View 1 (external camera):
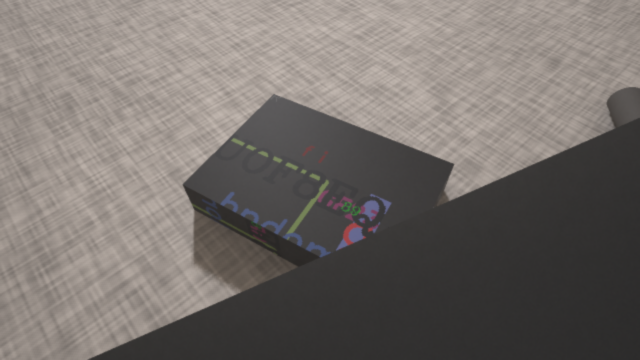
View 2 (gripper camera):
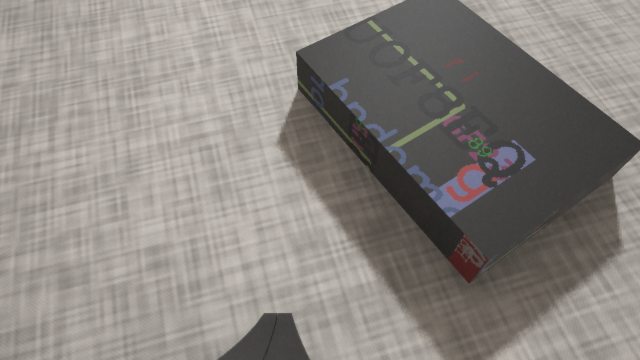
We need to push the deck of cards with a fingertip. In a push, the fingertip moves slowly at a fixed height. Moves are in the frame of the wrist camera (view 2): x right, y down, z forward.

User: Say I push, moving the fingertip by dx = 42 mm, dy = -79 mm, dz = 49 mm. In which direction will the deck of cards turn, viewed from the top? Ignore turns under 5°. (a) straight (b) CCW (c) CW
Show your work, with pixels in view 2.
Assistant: The push goes from (278, 321) to (407, 62).
In view 2, it goes mostly up.
The center of mass is at (451, 113). Projected to the push's height, it's at (453, 107).
The push's line passes left of the center of mass.
Pushing up, left of the center of mass, turns it clockwise.
Answer: c
